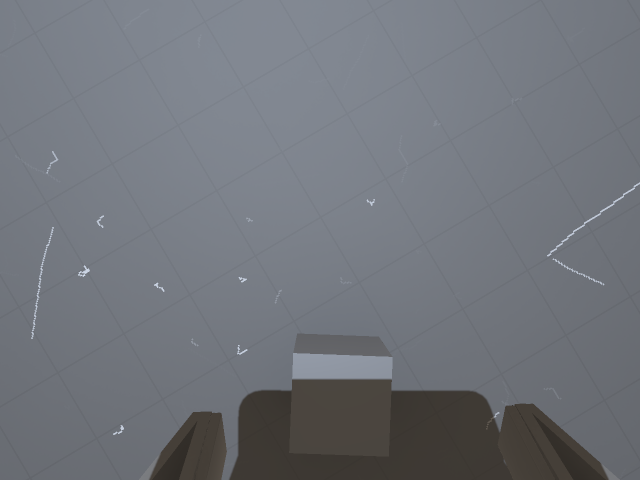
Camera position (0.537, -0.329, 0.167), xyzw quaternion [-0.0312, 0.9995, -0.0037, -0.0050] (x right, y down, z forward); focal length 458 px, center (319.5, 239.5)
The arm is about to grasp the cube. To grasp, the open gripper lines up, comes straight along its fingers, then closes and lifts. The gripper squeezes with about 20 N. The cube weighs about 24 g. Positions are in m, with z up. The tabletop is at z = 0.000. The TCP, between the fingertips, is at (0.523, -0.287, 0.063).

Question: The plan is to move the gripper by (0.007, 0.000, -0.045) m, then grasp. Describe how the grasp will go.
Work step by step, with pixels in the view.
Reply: Open fingertips: (230, 374) and (423, 369)
Their height above the table: 0.018 m
Way in: clear.
The fingers overlap it by 0.016 m from their tips.
Width at the pads: 0.029 m
Once gripped, the pads press on it head-on.
Weight: about 24 g
Center of mass: (338, 389)
The pads can hold that.
Answer: It's held firmly, and lifts cleanly.

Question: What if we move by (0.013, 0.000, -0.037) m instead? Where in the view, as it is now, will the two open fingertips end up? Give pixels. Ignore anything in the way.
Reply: (204, 379) and (409, 374)

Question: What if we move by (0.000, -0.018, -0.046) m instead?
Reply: (256, 318) and (447, 313)

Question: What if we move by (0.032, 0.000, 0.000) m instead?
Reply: (85, 423) and (362, 416)

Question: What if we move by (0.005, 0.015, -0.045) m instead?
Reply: (234, 419) and (427, 414)
